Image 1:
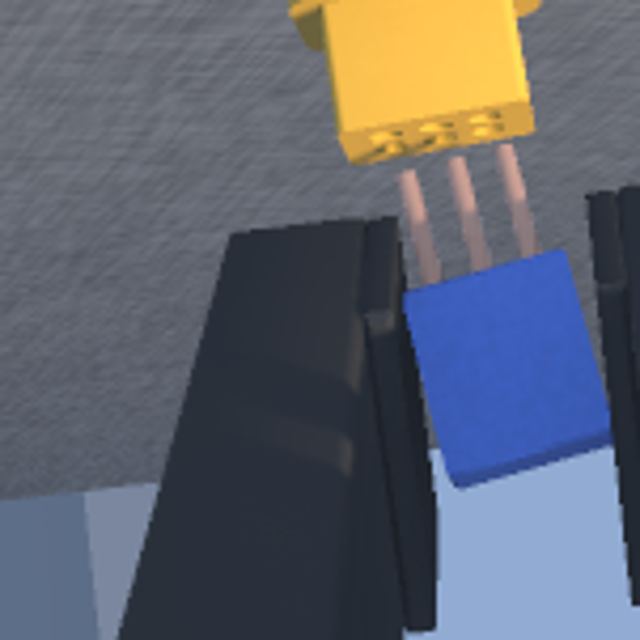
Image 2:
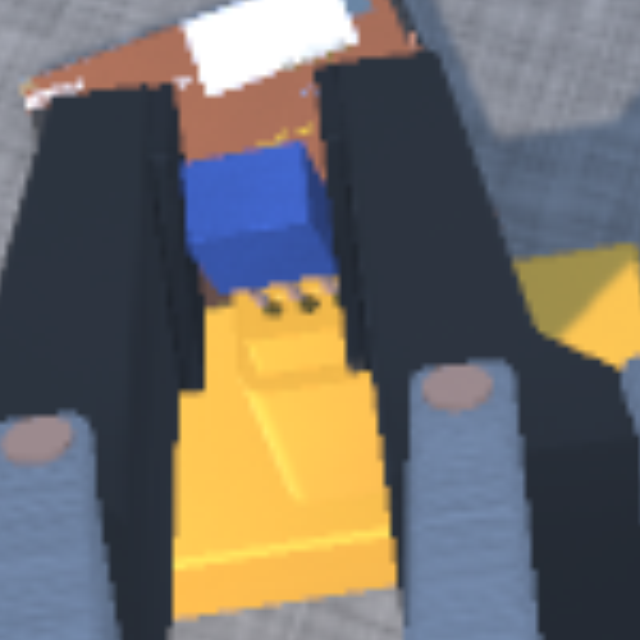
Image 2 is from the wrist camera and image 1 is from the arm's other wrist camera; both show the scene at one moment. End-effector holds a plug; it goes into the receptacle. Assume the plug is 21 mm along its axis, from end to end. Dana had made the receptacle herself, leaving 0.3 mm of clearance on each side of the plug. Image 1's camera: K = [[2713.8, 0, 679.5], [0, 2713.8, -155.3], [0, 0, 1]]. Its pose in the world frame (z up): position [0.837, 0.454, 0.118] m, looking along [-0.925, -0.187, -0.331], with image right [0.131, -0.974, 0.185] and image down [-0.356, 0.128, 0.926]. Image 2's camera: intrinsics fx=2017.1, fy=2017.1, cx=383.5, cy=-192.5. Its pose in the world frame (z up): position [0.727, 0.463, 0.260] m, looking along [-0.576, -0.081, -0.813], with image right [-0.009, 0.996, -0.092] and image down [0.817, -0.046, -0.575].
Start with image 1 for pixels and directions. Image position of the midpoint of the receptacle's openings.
(438, 133)

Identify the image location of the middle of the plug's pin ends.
(455, 165)

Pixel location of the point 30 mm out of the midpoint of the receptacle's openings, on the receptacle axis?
(507, 562)

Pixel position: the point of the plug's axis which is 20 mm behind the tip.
(529, 443)

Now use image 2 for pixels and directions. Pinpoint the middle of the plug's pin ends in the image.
(295, 278)

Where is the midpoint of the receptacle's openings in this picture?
(307, 284)

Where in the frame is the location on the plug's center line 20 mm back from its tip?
(247, 196)

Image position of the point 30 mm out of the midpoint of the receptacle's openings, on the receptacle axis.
(265, 153)

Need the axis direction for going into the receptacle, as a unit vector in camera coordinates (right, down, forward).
[0.09, 0.57, 0.81]

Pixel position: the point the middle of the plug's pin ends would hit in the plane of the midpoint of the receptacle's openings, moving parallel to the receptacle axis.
(299, 288)

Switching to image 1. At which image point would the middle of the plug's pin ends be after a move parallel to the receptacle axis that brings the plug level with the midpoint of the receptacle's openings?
(450, 129)

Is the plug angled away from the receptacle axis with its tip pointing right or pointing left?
Left

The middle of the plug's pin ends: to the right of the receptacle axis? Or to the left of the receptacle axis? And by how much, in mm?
Right, 0.8 mm

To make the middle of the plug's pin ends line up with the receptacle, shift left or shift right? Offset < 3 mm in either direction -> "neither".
neither

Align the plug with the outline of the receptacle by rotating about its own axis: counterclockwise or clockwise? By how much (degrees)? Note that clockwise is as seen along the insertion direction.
0°

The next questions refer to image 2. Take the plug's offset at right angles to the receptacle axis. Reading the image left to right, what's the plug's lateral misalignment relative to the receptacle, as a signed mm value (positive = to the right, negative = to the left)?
-0.9 mm

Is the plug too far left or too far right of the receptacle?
left
